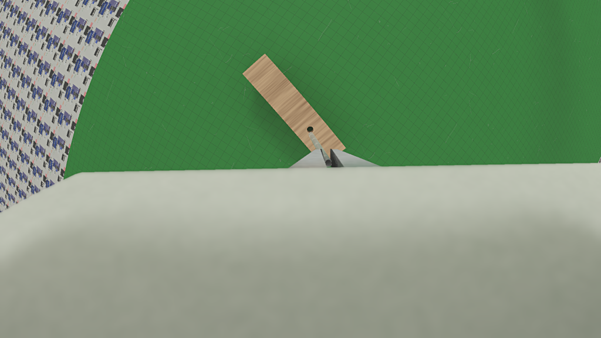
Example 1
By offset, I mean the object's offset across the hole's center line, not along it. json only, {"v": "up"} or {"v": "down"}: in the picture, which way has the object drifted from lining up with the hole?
{"v": "down"}
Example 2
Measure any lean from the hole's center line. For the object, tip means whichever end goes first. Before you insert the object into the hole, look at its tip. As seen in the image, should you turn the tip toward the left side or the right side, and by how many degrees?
The right side, 4 degrees
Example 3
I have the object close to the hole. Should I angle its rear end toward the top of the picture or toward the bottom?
Top
